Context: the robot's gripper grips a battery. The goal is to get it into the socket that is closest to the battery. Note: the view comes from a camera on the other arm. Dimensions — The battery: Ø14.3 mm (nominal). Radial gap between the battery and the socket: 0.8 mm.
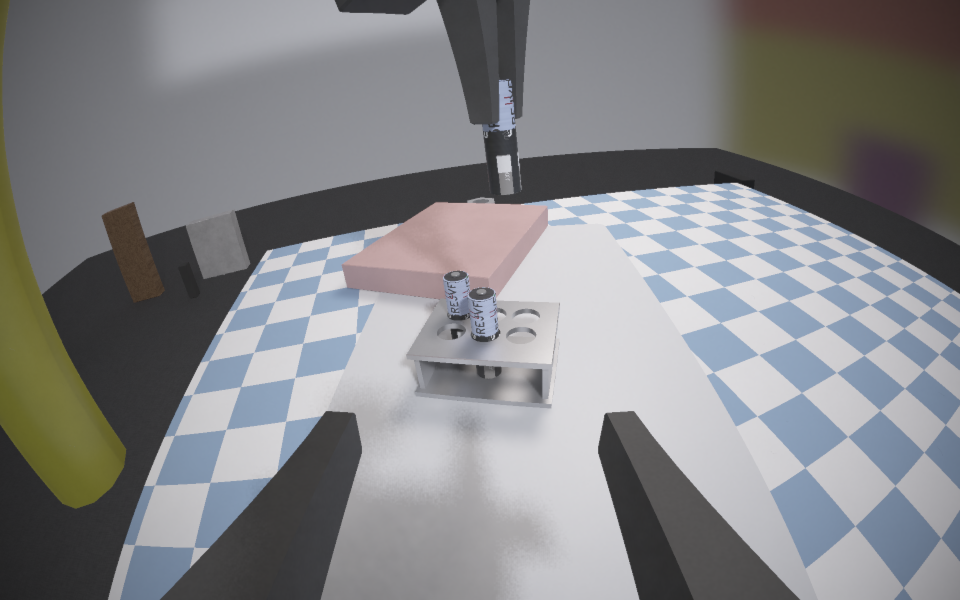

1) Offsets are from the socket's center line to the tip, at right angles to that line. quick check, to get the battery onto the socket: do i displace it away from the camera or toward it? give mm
toward the camera, 4.1 mm
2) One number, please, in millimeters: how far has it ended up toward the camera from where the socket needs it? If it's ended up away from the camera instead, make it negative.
-4.1 mm
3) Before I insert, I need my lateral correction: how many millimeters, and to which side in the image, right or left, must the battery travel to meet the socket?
3.2 mm, right
